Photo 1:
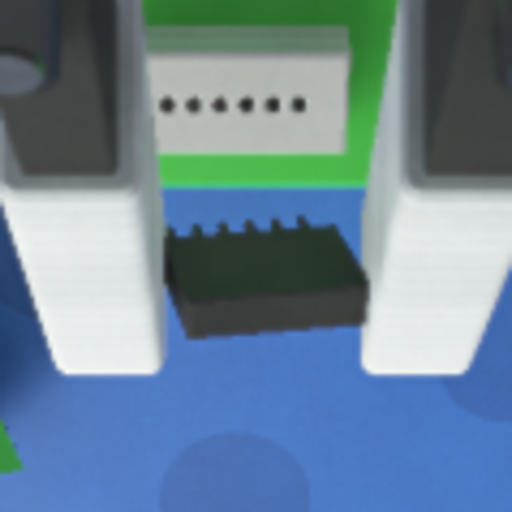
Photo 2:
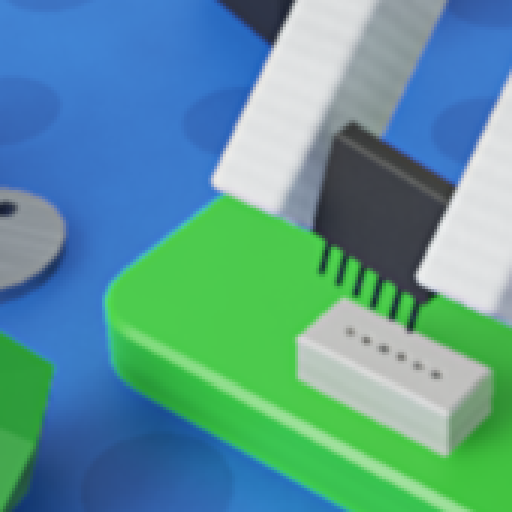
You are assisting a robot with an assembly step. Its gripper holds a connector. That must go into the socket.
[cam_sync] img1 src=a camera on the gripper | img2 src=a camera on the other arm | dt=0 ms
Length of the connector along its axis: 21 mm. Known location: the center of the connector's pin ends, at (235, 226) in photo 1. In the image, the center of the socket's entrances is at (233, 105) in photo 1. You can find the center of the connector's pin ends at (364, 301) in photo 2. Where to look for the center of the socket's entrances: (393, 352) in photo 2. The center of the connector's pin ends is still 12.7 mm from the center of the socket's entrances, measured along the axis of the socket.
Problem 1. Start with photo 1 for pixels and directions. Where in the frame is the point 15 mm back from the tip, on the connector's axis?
(266, 286)
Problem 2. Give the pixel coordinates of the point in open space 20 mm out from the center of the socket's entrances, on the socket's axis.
(233, 193)
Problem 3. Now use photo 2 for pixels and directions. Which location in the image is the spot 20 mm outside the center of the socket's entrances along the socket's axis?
(394, 224)
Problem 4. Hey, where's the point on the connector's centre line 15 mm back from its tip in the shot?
(391, 204)
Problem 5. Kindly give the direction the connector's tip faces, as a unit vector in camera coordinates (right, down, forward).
[-0.14, 0.76, 0.63]
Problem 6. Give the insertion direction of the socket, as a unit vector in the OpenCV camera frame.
[0.05, 0.80, 0.60]
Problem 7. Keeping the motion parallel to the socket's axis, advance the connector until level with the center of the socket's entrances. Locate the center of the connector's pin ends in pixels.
(365, 381)
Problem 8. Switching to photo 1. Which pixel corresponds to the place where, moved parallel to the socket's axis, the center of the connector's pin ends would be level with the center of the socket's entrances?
(235, 169)
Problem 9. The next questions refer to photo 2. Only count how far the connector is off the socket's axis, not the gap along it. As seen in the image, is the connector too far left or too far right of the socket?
Too far left
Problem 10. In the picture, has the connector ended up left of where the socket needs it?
Yes
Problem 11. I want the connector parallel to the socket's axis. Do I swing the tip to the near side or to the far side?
Near side
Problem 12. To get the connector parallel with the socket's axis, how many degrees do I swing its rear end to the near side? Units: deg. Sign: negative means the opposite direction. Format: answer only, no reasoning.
-2
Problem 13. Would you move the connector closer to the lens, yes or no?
No
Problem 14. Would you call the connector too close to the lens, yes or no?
Yes
